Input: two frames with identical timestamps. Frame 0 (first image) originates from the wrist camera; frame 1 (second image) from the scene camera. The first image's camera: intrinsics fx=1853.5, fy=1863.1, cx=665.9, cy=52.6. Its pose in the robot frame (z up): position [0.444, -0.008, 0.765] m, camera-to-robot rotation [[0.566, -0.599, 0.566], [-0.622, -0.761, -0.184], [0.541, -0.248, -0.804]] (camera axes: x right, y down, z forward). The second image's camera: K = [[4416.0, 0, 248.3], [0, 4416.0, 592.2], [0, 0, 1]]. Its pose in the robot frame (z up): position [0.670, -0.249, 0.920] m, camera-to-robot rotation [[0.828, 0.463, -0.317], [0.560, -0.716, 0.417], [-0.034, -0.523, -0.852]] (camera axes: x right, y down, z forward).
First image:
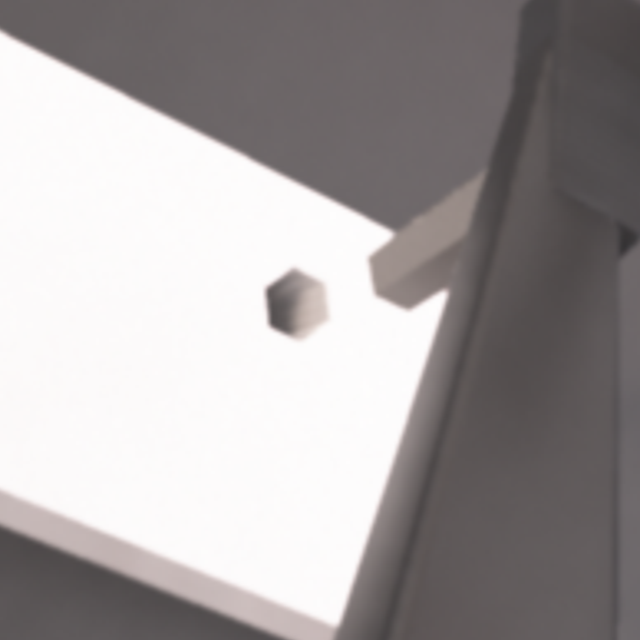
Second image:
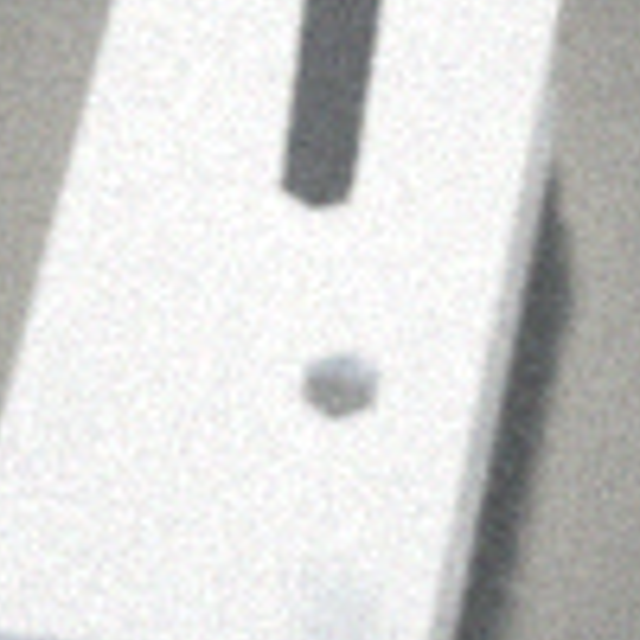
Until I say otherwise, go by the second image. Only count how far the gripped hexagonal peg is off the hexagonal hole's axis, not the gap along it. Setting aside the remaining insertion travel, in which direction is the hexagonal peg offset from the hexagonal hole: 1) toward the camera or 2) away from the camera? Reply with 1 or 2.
2
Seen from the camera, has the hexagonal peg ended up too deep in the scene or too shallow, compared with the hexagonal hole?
Too deep
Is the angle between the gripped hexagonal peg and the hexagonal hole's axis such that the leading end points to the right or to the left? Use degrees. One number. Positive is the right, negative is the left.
-6
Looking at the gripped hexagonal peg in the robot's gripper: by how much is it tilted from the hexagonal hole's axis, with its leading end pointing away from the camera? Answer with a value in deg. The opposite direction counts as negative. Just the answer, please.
-2
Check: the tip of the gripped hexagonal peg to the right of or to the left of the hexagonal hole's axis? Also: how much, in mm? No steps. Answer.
Left, 1.5 mm
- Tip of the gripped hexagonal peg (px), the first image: (401, 273)
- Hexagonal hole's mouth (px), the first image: (298, 304)
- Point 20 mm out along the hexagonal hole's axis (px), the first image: (366, 279)
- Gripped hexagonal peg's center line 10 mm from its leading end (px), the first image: (441, 247)
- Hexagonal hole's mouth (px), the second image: (340, 384)
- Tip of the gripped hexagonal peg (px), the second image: (318, 180)
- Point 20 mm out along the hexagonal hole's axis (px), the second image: (337, 267)
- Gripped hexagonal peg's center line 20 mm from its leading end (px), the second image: (338, 40)
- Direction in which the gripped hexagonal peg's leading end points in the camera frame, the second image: [-0.08, 0.56, 0.83]
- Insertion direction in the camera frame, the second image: [0.03, 0.52, 0.85]
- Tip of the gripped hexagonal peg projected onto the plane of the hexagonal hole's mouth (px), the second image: (325, 375)
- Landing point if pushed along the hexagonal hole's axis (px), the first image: (286, 314)
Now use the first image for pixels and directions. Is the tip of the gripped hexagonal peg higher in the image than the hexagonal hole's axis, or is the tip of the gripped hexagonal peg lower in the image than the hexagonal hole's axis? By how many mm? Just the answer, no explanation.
Lower, 0.7 mm
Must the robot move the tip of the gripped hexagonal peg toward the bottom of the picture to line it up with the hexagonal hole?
No
